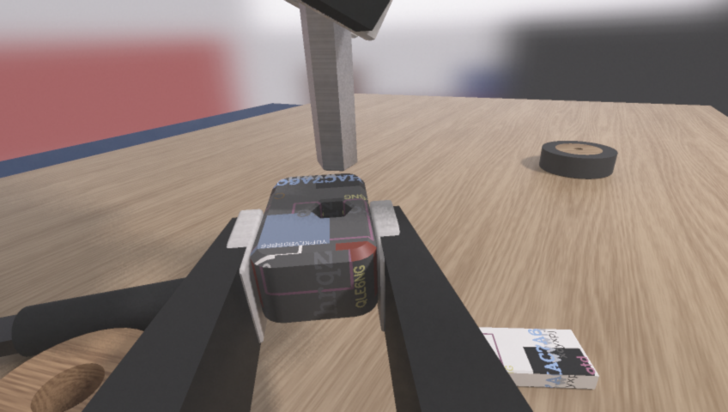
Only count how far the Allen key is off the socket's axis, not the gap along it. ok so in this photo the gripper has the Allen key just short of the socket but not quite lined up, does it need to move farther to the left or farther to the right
farther to the left

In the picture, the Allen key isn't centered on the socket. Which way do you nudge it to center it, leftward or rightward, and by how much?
Leftward, 2.1 mm

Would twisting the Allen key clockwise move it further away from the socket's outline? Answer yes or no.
Yes

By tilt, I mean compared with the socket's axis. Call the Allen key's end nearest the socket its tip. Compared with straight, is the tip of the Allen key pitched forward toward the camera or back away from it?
The tip is pitched back away from the camera.

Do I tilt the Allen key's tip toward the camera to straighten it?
Yes.

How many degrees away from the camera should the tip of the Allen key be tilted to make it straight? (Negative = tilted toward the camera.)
-5.6°
